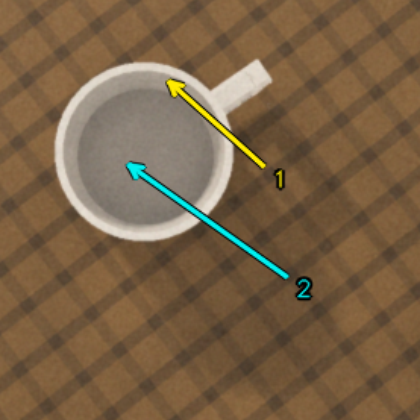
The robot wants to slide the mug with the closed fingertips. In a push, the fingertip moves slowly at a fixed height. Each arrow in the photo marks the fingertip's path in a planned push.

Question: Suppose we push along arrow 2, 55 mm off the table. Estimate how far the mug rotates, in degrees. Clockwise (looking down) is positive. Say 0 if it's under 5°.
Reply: 19

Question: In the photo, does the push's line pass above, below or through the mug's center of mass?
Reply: Below it

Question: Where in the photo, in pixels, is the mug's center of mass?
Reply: [155, 147]

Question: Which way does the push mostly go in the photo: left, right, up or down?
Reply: left

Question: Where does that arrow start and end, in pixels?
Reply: From [286, 276] to [129, 165]
